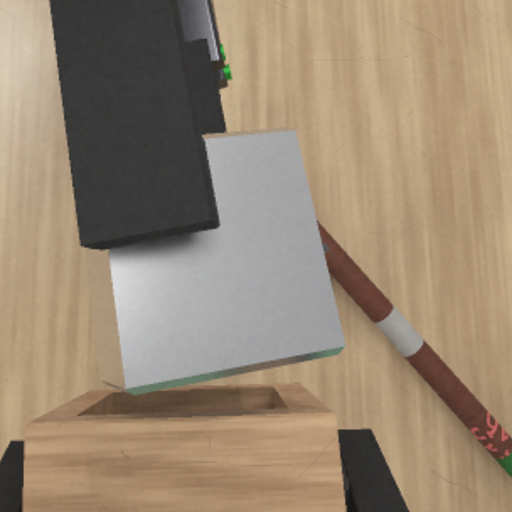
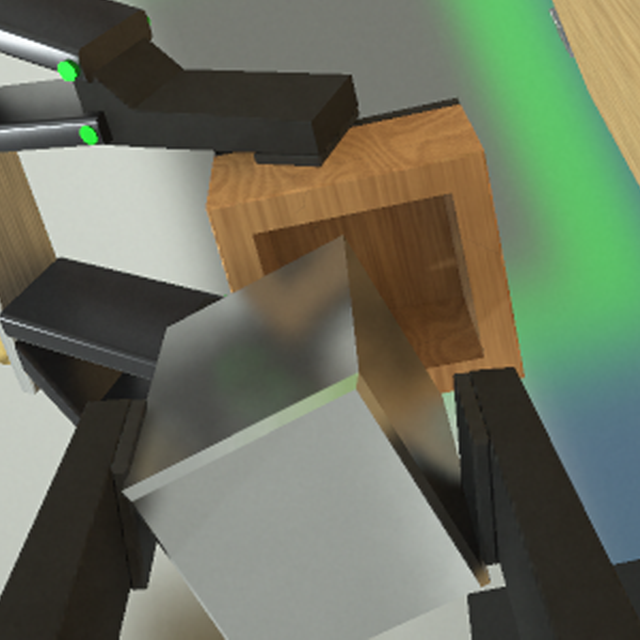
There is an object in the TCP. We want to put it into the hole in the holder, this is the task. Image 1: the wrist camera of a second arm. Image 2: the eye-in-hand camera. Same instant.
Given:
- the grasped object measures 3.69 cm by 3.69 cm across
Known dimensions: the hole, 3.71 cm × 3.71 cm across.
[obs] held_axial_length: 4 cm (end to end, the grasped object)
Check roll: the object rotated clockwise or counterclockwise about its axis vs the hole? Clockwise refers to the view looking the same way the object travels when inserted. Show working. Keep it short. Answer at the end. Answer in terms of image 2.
Across its leading end, its midline runs from [225, 399] to [387, 316]
Matched to the hole, that would run from [214, 376] to [397, 340]
So it's rolled about 17° counterclockwise
So: counterclockwise
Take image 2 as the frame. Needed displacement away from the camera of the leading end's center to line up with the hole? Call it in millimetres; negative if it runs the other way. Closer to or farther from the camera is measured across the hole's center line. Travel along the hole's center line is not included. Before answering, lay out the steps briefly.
Image 2: leading end at [305, 358], hole at [371, 297]
Image 1: leading end at [211, 371], hole at [187, 399]
Let g be the gap along the axis, d the offset away from image 2's camera, and s the offset to the right in image 2
s ≈ -13.4 mm
In image 2 it looks 8.7 mm out along the axis: 0.62 g + 0.78 d + 0.05 s = 8.7
In image 1 it looks 4.5 mm out along the axis: 0.99 g - 0.02 d + 0.11 s = 4.5
Solving: g = 6.2 mm, d = 7.1 mm
So: -7.1
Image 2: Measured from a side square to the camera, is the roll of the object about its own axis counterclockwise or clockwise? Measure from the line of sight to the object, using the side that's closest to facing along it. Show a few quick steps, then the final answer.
Across its leading end, its midline runs from [225, 399] to [387, 316]
Square to the camera, that would run from [211, 358] to [399, 358]
So it's rolled about 30° counterclockwise
So: counterclockwise
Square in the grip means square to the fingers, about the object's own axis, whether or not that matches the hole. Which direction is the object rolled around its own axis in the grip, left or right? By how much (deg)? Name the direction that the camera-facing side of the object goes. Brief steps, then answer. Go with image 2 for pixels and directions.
Across its leading end, its midline runs from [225, 399] to [387, 316]
Square in the fingers, that would run from [212, 366] to [399, 350]
So it's rolled about 24° left
So: left, 24°
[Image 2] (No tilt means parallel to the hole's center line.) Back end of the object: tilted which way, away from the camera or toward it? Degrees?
Toward the camera, 7°
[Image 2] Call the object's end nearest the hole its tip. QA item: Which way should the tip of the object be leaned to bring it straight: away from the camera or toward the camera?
The tip should be leaned 7° toward the camera.
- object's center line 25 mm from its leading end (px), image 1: [188, 235]
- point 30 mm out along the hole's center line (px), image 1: [181, 248]
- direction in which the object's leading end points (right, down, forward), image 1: [0.16, 0.94, -0.31]
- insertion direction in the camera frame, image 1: [0.04, 0.95, -0.31]
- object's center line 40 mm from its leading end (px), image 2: [307, 543]
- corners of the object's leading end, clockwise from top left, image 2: [176, 326], [340, 240], [433, 390], [272, 470]
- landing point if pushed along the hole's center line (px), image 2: [304, 335]
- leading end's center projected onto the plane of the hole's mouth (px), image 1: [213, 407]
